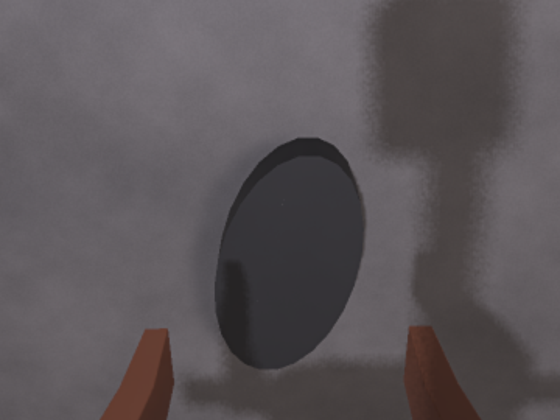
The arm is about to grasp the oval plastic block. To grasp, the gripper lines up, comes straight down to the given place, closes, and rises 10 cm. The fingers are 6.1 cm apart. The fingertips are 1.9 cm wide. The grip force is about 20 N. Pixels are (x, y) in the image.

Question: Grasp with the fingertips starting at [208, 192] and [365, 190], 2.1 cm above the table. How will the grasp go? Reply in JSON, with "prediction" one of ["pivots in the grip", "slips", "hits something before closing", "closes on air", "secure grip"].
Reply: {"prediction": "closes on air"}
